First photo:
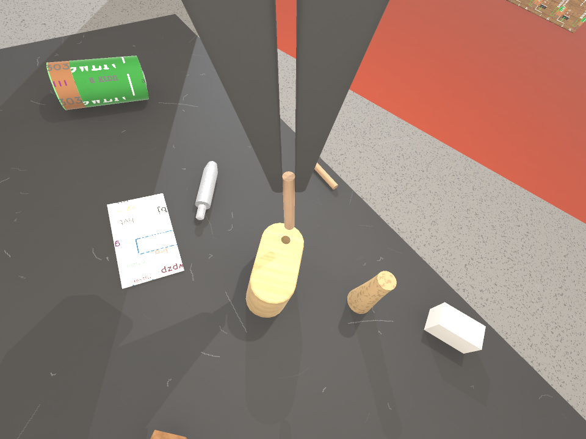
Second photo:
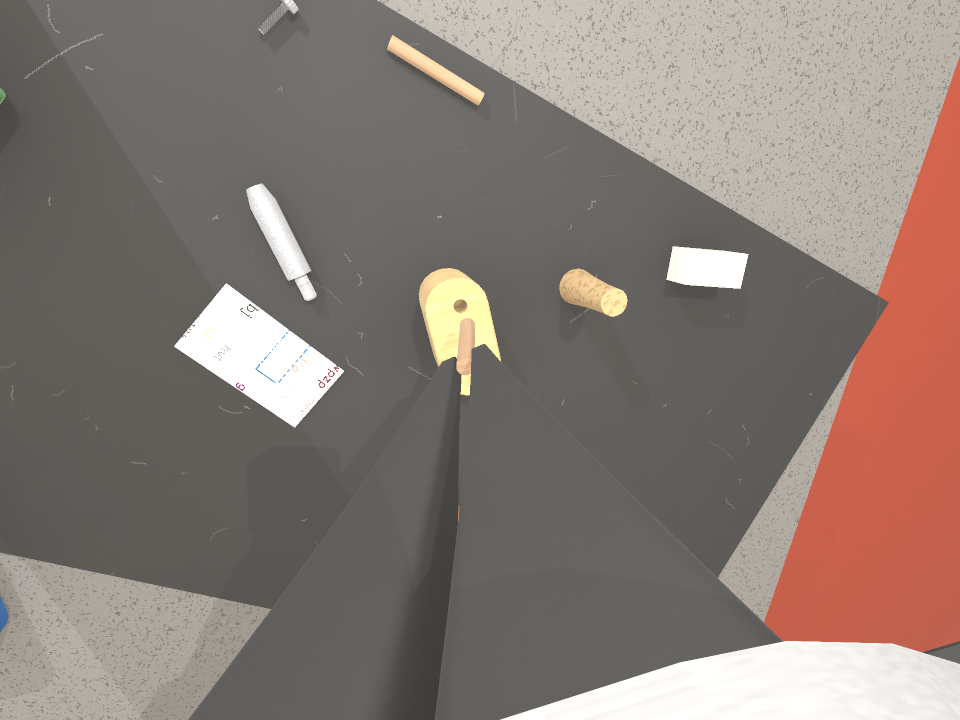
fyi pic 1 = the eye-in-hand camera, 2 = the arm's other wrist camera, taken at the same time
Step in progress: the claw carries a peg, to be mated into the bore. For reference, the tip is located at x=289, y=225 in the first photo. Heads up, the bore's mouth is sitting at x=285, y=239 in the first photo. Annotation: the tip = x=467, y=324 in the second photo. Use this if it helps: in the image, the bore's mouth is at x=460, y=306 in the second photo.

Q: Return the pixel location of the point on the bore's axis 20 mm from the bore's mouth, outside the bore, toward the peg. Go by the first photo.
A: x=292, y=223
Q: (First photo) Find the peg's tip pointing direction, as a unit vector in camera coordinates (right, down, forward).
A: [0.00, 0.52, 0.85]
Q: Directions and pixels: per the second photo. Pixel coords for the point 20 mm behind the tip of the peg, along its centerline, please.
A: x=466, y=342
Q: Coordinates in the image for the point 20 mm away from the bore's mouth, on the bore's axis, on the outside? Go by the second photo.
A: x=469, y=316
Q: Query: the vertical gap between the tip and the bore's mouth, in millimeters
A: 21
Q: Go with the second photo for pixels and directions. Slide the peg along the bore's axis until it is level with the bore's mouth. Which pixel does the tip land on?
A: x=458, y=313
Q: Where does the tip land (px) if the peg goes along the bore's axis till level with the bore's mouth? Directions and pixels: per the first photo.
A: x=282, y=242
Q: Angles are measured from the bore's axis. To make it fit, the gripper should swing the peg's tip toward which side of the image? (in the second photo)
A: Left
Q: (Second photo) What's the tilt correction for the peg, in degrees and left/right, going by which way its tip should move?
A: 11° left
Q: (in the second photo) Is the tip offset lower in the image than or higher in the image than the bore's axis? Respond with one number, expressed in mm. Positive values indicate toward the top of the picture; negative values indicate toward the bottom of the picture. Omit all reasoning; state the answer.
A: -3
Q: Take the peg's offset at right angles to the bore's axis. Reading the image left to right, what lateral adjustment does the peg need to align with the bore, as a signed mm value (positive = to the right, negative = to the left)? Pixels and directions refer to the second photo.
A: +1 mm
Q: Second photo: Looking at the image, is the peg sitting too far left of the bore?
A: Yes
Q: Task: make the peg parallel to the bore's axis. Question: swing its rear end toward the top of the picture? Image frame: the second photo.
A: Yes
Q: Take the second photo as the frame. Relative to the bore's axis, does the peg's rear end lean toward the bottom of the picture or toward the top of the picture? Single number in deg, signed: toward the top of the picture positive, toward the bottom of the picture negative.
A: -4
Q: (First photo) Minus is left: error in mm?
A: -1 mm
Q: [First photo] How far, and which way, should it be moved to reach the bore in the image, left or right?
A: 1 mm right
